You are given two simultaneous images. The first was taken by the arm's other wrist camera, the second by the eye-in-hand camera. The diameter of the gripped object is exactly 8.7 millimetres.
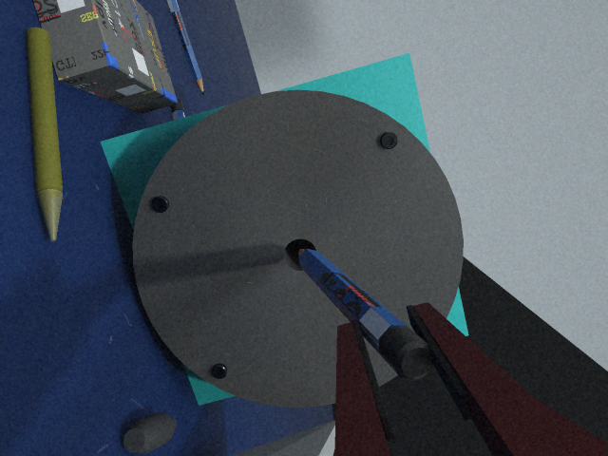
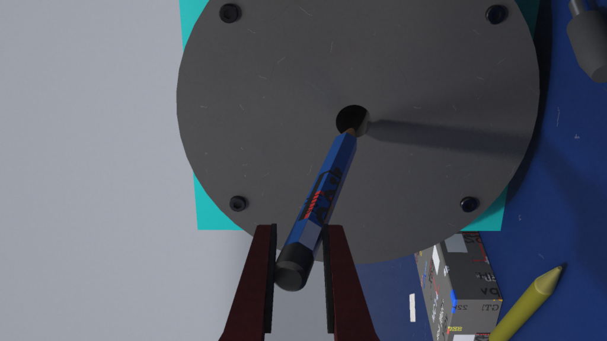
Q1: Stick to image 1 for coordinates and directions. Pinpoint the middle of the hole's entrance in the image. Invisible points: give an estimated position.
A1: (300, 254)
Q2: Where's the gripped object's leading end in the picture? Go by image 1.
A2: (299, 249)
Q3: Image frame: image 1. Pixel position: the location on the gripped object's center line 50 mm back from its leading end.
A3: (338, 287)
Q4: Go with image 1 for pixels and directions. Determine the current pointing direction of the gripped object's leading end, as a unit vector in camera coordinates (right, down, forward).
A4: [-0.24, -0.18, 0.95]
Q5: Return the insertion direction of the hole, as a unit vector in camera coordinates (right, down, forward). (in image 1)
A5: [-0.02, -0.23, 0.97]
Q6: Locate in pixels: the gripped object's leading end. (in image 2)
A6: (353, 127)
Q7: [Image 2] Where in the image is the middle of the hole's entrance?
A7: (353, 121)
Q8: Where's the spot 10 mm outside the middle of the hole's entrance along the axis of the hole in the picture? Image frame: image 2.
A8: (355, 132)
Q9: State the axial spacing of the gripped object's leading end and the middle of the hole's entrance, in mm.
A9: 0 mm
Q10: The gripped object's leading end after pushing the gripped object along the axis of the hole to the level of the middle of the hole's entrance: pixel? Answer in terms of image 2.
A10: (352, 127)
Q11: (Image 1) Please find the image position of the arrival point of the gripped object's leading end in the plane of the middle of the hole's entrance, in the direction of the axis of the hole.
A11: (299, 249)
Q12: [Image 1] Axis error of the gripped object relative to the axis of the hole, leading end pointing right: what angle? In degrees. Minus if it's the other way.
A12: -13
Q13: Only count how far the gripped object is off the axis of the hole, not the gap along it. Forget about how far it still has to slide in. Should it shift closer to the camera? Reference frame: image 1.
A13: No
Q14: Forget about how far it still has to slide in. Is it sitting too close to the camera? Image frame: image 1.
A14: Yes
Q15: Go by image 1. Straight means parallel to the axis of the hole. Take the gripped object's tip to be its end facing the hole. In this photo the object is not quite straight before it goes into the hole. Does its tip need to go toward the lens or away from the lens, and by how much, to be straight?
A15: Toward the lens, 2°
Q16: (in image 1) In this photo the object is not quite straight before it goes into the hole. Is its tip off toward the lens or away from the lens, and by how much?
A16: Away from the lens, 2°
